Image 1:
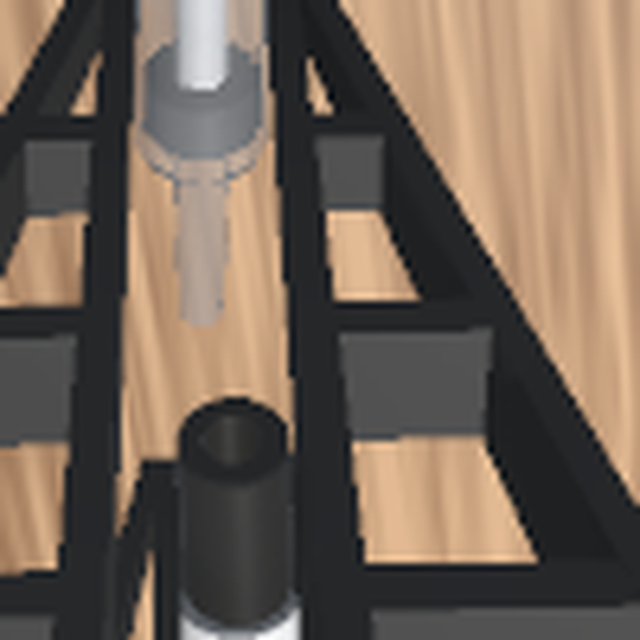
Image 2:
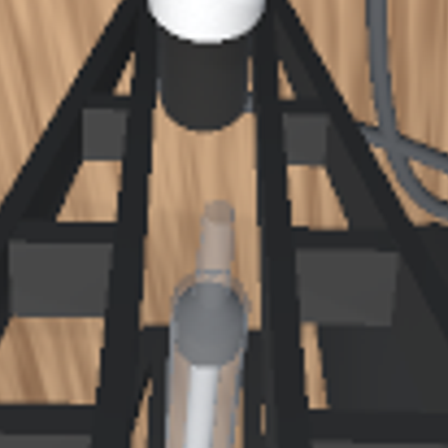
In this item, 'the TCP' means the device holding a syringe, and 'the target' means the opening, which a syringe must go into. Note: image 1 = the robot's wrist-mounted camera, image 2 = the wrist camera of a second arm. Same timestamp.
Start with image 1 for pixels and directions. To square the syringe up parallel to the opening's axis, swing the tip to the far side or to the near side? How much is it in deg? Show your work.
If it were straight, the syringe would be seen about 48° from end-on
It's seen about 44° from end-on
Its rear end leans 48 - 44 = 4° to the near side, so its tip points to the far side
Answer: 4 deg to the near side

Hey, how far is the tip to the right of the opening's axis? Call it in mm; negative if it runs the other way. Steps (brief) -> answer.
Tip at (201, 308), opening at (233, 439)
Gap along the axis ≈ 21.9 mm
Pushed straight in, it lands at (208, 468)
Its miss has a component of 26.2 px left
Scale that way ≈ 8.89 px/mm
Offset = 26.2 / 8.89 = 2.9 mm
Answer: -2.9

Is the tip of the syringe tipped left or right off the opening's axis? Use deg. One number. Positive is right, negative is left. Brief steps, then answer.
Tip at (201, 308)
30 mm back along its center line: (201, 81)
If it were straight, that would be at (191, 69)
The difference has a component of 9.4 px right
At about 9.9 px/mm, that's 9.4 / 9.9 = 0.9 mm
Its rear end leans asin(0.9 / 30) = 2° that way, so its tip points left
Answer: -2

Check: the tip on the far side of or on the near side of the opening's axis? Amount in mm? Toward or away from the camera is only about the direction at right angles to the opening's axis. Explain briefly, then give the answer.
Image 1: tip at (201, 308), opening at (233, 439)
Image 2: tip at (219, 211), opening at (203, 96)
Let g be the gap along the axis, d the offset away from image 1's camera, and s the offset to the right in image 1
s ≈ -2.9 mm
In image 1 it looks 12.6 mm out along the axis: 0.7 g + 0.71 d + 0.01 s = 12.6
In image 2 it looks 17.0 mm out along the axis: 0.64 g - 0.77 d = 17.0
Solving: g = 21.9 mm, d = -3.8 mm
Answer: 3.8 mm to the near side
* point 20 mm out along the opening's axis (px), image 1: (228, 296)
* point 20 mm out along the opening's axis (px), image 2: (201, 181)
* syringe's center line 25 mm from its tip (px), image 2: (209, 312)
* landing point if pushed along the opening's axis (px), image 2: (223, 119)
